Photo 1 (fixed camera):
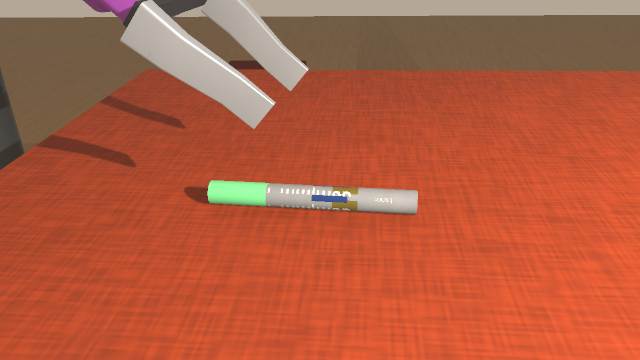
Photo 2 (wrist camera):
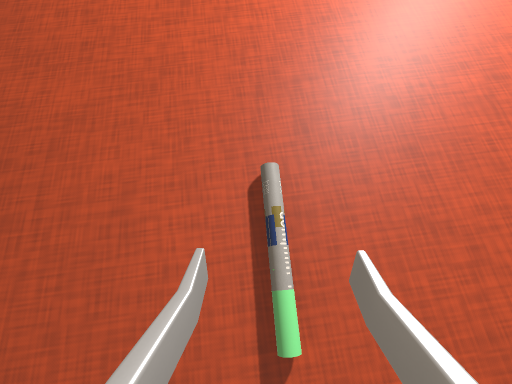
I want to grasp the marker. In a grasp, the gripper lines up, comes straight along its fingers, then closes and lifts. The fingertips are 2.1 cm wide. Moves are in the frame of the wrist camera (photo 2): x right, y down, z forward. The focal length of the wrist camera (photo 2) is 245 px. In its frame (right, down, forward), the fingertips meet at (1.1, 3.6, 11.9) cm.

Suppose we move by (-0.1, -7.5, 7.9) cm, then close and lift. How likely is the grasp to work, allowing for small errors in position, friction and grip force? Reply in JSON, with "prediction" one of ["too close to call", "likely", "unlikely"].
{"prediction": "unlikely"}
